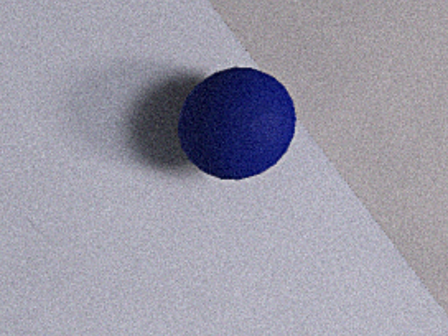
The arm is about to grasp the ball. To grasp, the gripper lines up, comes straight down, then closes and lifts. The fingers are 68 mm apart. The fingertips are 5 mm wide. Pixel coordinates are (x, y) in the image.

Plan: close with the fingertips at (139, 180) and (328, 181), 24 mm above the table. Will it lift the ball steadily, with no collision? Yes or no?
No
